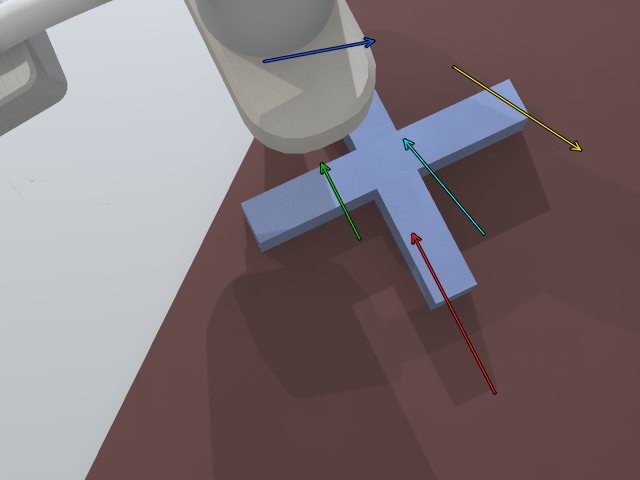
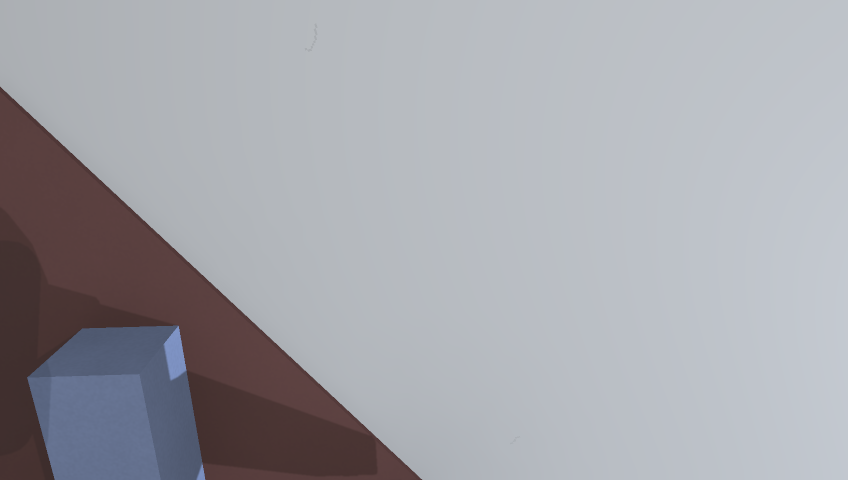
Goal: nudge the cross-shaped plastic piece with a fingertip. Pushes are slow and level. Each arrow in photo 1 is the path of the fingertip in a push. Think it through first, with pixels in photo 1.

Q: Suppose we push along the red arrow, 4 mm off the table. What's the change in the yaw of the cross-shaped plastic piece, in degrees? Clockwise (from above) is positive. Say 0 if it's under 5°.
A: Center of mass: [385, 165]
Path: [494, 393] to [412, 234]
Looking along the push, its line passes 2 mm left of the center of mass.
That leaves almost no lever to turn it.
Answer: 0
